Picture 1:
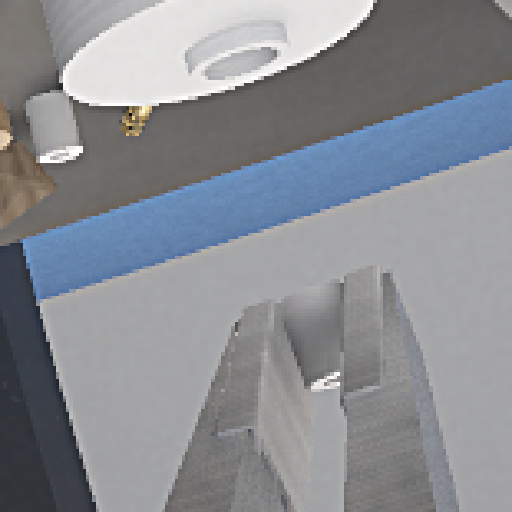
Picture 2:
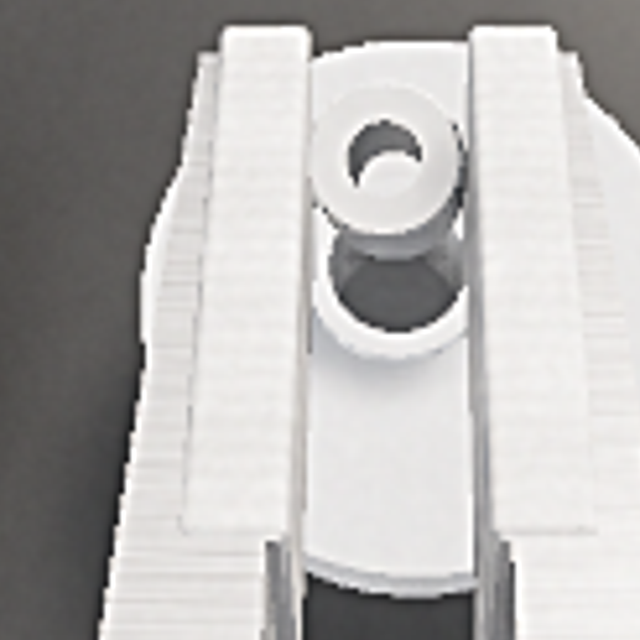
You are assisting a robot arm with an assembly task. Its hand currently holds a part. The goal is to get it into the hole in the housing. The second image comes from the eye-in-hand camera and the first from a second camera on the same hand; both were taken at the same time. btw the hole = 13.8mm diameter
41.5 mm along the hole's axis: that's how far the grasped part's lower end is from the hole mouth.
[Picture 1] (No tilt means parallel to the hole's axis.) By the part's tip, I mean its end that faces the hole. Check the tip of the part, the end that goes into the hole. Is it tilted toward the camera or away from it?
Away from it
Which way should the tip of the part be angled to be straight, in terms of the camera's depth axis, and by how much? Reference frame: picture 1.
Toward the camera, 9°
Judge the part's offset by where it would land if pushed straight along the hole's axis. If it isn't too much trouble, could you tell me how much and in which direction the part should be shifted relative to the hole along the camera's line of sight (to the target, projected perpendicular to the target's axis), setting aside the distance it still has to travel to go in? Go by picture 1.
4.5 mm away from the camera
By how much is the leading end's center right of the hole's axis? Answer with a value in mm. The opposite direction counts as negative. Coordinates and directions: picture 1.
-0.3
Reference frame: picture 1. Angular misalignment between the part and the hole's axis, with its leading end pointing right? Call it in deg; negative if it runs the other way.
-1
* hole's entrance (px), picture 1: [240, 63]
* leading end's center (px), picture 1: [311, 295]
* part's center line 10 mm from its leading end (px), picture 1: [330, 353]
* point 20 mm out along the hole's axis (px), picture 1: [274, 174]
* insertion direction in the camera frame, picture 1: [-0.31, -0.92, 0.26]
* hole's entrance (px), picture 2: [397, 265]
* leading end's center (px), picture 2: [393, 186]
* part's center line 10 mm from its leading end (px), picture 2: [387, 167]
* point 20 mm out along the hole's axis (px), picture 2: [398, 208]
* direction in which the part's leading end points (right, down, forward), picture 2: [0.05, 0.14, 0.99]
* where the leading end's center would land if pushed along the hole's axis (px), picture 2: [392, 310]
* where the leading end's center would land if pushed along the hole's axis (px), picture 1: [236, 56]
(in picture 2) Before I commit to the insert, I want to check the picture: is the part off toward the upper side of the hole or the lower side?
It's off toward the lower side in the picture.
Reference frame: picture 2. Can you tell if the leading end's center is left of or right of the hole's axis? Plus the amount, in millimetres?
0.5 mm left
